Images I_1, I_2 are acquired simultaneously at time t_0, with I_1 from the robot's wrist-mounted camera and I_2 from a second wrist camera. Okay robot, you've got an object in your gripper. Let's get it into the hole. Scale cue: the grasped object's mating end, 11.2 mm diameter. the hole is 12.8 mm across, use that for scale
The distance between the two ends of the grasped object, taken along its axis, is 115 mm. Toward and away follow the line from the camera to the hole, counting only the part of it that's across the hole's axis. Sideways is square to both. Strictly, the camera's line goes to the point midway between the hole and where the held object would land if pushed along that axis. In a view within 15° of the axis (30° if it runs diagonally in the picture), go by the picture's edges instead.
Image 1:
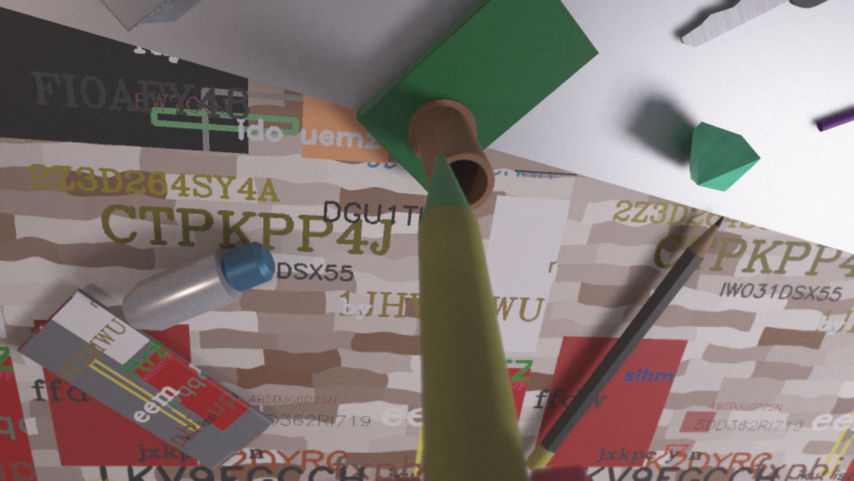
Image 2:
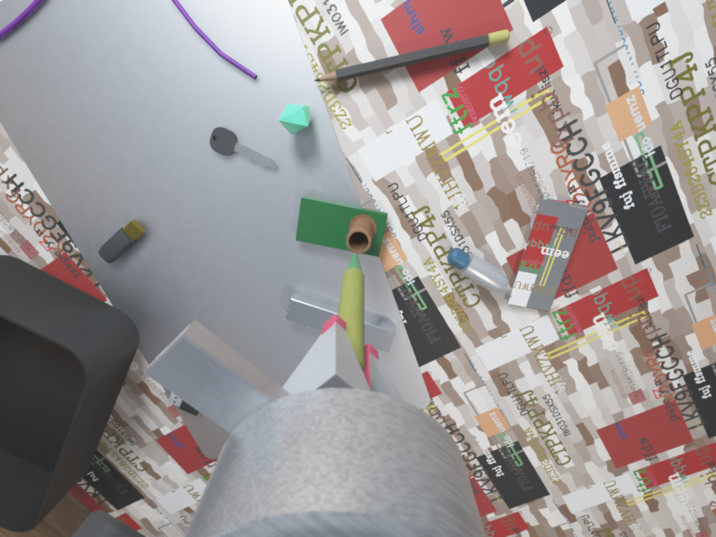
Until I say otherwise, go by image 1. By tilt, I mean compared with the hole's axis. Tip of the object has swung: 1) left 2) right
2
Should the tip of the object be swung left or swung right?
It should be swung left.
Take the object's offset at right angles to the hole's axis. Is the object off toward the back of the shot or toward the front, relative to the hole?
Toward the front
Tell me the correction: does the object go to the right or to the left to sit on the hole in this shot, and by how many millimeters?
To the right, 3 millimeters
